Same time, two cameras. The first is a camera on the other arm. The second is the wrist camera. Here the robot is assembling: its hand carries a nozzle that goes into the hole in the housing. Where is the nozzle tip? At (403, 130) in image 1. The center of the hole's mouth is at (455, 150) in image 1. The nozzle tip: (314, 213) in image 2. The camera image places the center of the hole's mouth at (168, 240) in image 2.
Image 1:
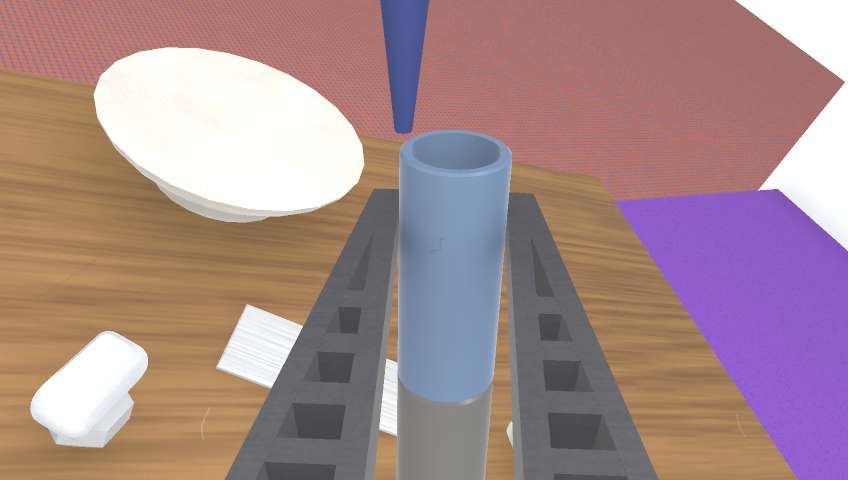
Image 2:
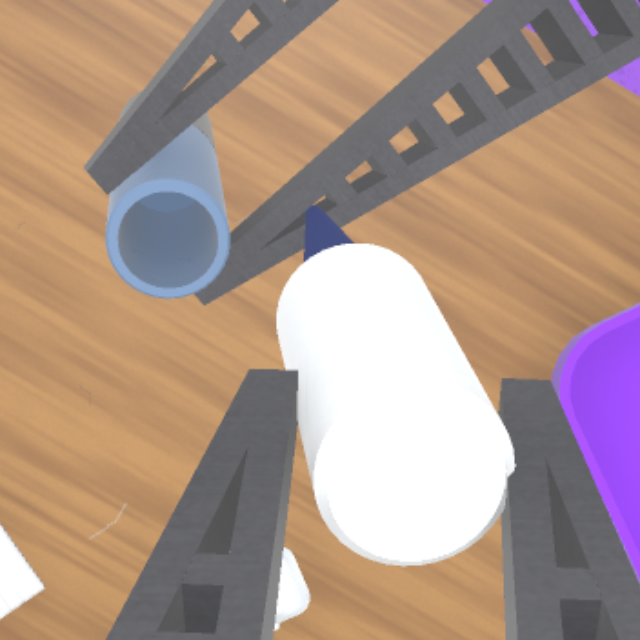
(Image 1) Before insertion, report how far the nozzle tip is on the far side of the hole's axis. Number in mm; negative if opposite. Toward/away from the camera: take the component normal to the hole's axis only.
-19.3

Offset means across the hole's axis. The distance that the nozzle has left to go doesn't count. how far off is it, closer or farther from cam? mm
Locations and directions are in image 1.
closer, 19.3 mm

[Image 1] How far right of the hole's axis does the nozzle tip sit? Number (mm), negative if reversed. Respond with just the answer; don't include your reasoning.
-7.5
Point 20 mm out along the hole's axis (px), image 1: (461, 22)
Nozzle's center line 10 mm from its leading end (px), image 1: (404, 53)
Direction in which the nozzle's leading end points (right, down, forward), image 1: [-0.03, 0.87, 0.49]
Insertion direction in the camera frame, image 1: [-0.03, 0.87, 0.49]
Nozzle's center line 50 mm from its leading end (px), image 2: (362, 339)
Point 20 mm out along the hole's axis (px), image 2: (169, 283)
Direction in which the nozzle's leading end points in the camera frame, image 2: [-0.14, -0.39, 0.91]
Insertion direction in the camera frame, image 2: [-0.14, -0.39, 0.91]
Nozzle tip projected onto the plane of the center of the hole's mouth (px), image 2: (306, 193)
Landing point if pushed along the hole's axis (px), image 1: (402, 206)
